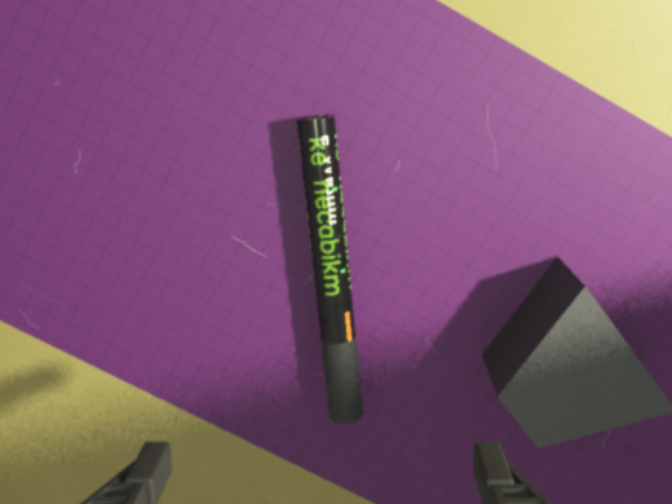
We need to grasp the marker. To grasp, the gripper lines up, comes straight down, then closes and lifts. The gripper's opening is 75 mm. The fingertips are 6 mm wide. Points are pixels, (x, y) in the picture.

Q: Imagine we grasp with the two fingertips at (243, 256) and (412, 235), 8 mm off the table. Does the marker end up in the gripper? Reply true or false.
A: true
